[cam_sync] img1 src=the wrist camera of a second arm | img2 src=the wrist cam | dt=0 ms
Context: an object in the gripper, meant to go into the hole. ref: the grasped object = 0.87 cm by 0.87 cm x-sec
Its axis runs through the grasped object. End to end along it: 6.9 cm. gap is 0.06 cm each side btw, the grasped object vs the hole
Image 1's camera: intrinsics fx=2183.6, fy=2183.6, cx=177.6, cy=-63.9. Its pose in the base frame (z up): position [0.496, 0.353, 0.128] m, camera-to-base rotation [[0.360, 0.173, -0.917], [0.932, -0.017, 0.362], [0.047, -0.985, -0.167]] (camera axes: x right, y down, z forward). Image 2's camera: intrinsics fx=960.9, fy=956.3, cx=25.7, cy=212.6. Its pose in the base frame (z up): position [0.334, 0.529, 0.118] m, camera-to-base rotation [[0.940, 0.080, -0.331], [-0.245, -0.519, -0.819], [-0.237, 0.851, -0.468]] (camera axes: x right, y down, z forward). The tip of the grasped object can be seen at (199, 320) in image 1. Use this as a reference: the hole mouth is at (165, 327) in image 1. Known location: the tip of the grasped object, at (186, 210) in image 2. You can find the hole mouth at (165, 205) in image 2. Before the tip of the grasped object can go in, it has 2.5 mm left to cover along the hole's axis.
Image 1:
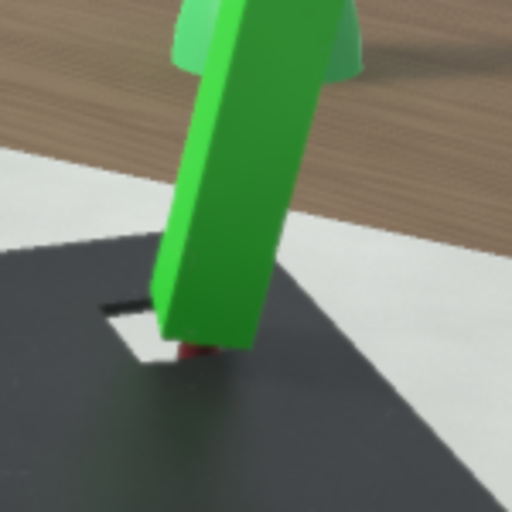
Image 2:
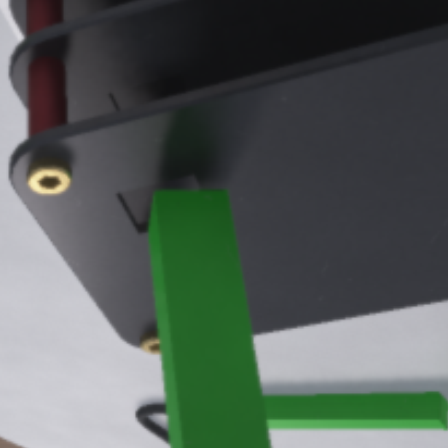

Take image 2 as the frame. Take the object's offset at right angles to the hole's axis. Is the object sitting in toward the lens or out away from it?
in
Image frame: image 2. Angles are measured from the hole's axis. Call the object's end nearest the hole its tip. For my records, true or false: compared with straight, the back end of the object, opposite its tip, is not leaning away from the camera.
True
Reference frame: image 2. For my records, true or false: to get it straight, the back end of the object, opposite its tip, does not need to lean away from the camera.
False
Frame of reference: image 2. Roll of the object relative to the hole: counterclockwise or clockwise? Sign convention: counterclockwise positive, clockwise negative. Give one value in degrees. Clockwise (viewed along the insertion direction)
-21.1
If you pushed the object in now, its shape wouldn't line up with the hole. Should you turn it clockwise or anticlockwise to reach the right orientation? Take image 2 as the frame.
Turn it anticlockwise.
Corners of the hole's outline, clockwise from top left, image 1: (97, 305), (186, 293), (234, 350), (143, 364)
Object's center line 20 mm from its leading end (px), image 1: (246, 136)
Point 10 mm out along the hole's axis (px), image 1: (184, 238)
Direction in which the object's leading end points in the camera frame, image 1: [-0.21, 0.90, 0.38]
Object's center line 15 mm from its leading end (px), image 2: (200, 316)
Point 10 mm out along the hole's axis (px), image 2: (172, 274)
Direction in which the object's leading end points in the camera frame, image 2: [-0.01, -0.80, 0.60]
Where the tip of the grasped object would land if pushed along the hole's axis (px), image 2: (184, 193)
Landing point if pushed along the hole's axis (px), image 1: (194, 342)
